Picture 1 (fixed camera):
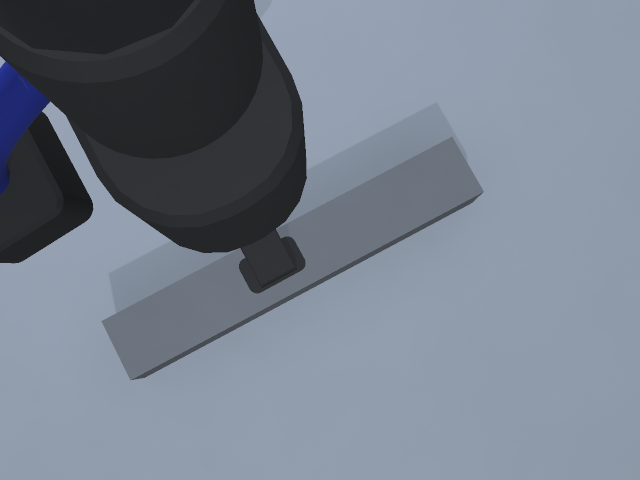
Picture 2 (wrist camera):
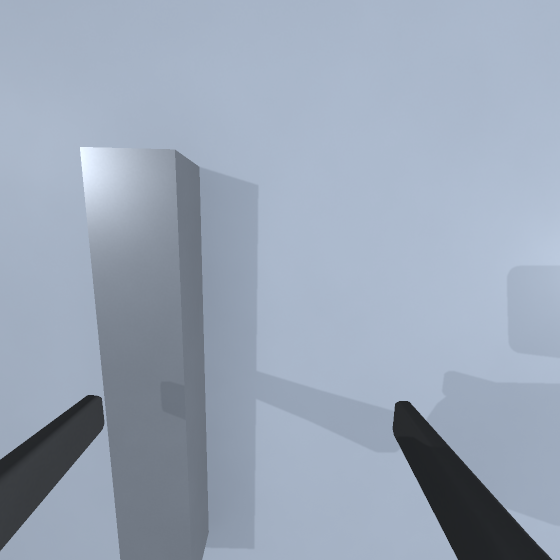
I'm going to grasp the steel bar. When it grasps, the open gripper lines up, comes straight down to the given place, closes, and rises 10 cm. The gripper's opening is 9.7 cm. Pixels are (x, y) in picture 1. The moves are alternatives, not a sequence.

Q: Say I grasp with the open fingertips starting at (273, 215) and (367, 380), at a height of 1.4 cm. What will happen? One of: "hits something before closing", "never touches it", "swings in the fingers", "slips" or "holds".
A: holds

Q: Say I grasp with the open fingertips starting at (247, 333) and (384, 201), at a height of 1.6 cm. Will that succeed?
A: No.

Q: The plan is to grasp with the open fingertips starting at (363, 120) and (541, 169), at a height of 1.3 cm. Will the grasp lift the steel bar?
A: No.

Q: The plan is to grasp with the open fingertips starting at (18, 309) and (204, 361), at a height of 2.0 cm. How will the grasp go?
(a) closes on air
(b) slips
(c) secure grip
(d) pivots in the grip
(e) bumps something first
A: b

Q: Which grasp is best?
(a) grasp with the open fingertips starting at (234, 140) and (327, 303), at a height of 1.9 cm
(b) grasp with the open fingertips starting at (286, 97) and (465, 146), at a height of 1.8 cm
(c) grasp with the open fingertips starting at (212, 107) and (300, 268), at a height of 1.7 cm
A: (a)

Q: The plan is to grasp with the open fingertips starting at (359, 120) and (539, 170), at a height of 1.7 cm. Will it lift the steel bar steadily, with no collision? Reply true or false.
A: false

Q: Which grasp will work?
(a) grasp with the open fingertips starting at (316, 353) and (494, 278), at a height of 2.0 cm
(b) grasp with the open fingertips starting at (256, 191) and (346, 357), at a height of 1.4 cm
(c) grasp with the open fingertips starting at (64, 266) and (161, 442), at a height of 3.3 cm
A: (b)
